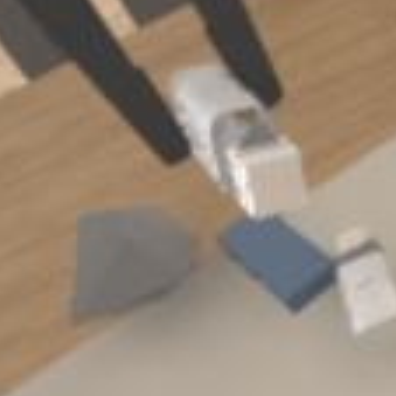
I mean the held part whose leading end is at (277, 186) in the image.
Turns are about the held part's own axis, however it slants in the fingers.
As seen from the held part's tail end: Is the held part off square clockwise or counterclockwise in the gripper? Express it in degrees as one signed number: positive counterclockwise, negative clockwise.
18
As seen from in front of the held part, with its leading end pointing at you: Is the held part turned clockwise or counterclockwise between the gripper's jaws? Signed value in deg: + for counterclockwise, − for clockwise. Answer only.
-18
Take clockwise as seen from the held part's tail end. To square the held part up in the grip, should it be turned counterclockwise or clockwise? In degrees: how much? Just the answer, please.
Clockwise, 18 degrees
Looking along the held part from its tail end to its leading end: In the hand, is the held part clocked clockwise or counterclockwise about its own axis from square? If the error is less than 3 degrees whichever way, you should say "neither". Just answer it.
Counterclockwise
